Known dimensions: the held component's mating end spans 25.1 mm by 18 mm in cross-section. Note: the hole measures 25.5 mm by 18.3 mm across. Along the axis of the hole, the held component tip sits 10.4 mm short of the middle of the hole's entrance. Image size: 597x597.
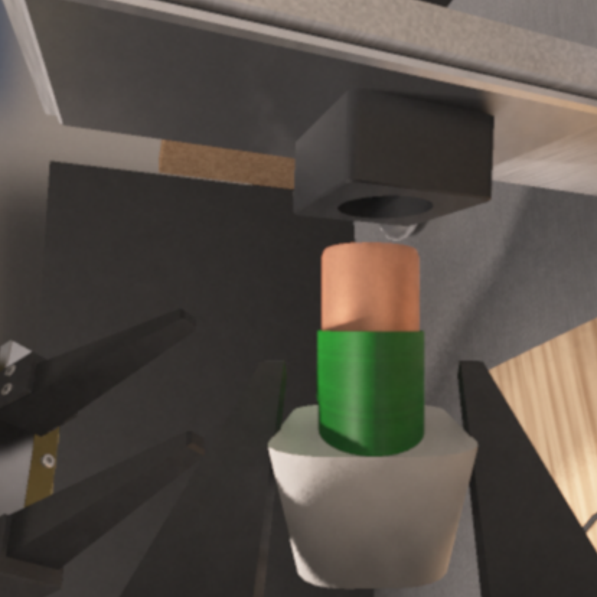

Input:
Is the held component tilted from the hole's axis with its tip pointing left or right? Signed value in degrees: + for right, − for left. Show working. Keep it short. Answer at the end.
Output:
Tip at (370, 251)
50 mm back along its center line: (370, 520)
If it were straight, that would be at (361, 519)
The difference has a component of 9.2 px right
At about 5.37 px/mm, that's 9.2 / 5.37 = 1.7 mm
Its tail end leans asin(1.7 / 50) = 2° that way, so its tip points left
So: -2

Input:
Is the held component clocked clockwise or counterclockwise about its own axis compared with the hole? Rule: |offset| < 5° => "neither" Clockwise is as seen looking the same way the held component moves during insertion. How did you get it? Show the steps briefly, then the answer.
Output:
Across its tip, its midline runs from (325, 251) to (415, 251)
Matched to the hole, that would run from (327, 249) to (411, 253)
So it's rolled about 21° counterclockwise
So: Counterclockwise

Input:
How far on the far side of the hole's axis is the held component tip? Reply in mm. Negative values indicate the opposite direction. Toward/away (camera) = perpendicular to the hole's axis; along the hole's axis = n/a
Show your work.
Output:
Tip at (370, 251), hole at (384, 208)
Gap along the axis ≈ 10.4 mm
Pushed straight in, it lands at (372, 195)
Its miss has a component of 12.2 px towards the camera
Scale that way ≈ 1.05 px/mm
Offset = 12.2 / 1.05 = 11.6 mm
So: -11.6

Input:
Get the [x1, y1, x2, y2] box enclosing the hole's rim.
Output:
[337, 195, 433, 218]

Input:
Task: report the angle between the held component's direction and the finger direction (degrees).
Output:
41°

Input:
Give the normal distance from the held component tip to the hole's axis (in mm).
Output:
11.9 mm
